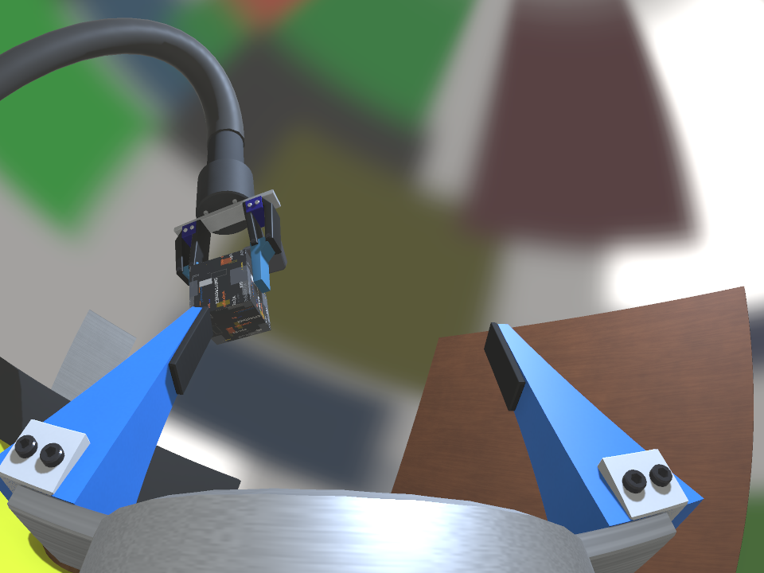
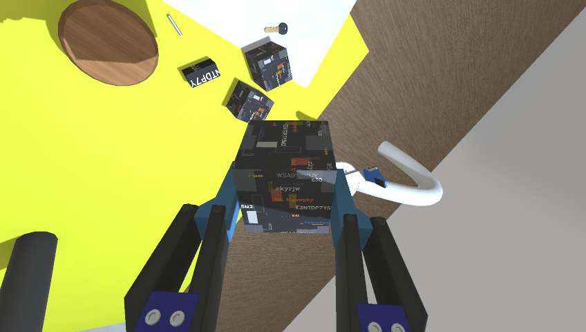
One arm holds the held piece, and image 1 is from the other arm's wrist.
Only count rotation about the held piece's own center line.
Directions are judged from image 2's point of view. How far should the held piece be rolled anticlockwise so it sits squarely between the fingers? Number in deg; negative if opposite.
-5
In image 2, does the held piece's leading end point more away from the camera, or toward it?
Away
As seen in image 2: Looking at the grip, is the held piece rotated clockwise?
No
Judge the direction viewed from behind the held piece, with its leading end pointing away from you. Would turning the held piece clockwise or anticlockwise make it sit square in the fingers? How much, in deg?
Clockwise, 5 degrees
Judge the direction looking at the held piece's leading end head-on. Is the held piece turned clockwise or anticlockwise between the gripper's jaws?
Clockwise
